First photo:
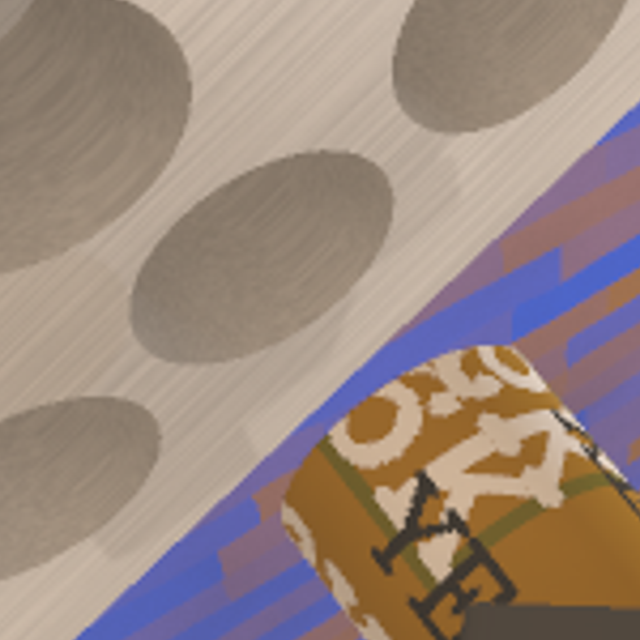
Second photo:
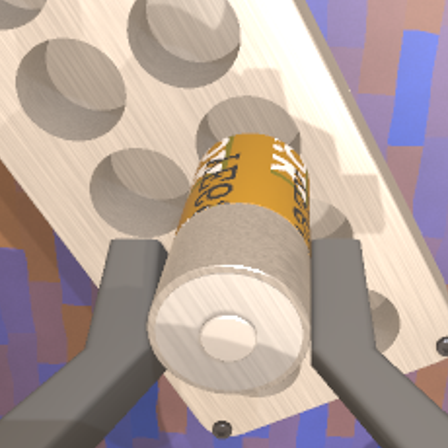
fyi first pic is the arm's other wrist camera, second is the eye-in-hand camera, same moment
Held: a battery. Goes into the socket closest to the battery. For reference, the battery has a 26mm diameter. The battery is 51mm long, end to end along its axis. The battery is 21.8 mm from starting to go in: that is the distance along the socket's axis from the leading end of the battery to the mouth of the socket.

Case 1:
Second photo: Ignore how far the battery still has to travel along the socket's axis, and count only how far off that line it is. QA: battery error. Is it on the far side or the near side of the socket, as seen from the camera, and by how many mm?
Near side, 0.7 mm
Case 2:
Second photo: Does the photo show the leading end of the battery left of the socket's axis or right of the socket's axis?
right
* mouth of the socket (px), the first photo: [268, 262]
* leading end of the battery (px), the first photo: [408, 444]
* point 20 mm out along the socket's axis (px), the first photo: [391, 417]
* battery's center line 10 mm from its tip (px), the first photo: [472, 526]
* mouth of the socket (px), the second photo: [248, 145]
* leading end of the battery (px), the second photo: [252, 185]
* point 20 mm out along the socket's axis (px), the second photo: [241, 182]
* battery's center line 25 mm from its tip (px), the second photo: [242, 246]
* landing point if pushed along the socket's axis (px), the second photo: [258, 144]
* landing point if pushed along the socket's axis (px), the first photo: [275, 276]
